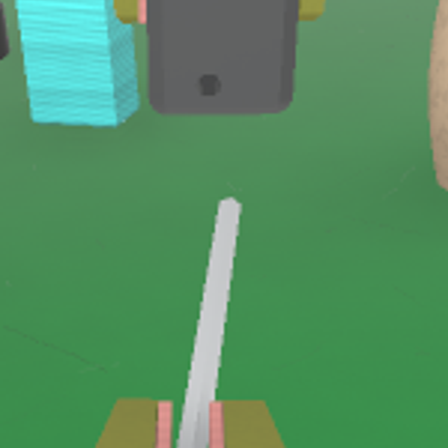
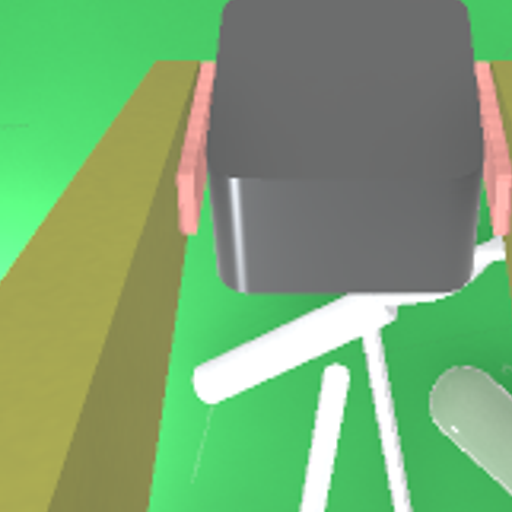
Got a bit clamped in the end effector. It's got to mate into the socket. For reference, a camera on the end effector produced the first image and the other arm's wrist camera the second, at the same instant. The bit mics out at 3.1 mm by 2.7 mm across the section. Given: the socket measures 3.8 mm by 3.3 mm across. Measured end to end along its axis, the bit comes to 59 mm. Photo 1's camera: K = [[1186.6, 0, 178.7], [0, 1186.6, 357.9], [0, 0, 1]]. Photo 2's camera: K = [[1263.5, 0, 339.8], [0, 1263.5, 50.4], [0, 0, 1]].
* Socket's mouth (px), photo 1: [209, 85]
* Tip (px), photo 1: [229, 208]
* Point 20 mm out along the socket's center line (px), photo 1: [215, 151]
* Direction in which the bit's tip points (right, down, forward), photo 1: [0.10, -0.52, 0.85]
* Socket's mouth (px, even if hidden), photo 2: [324, 162]
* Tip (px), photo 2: [337, 372]
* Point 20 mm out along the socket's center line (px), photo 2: [326, 297]
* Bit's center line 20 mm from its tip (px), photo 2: [316, 485]
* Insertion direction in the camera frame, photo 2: [0.00, -0.76, -0.65]
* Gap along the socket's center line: 34 mm
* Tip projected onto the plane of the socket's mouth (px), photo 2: [335, 159]
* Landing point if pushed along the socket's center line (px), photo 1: [215, 88]
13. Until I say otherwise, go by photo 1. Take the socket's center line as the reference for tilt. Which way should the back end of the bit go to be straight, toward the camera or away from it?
Away from the camera, by 7°.
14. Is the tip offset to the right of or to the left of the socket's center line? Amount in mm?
Right, 1 mm
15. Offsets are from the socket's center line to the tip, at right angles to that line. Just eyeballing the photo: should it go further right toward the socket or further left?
It should go further left.
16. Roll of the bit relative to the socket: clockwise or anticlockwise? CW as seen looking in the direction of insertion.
Anticlockwise
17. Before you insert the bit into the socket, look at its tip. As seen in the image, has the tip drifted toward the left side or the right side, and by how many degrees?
The right side, 6 degrees
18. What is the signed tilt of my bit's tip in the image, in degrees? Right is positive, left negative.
6°
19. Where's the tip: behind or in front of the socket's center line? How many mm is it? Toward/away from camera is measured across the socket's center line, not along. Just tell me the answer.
Behind, 1 mm
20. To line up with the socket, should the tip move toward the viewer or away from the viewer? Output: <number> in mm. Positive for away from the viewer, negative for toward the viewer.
-1
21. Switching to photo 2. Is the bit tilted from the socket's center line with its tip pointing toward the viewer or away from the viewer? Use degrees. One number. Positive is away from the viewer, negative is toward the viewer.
6
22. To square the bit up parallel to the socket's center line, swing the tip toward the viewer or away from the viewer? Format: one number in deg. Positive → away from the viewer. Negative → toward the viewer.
-6
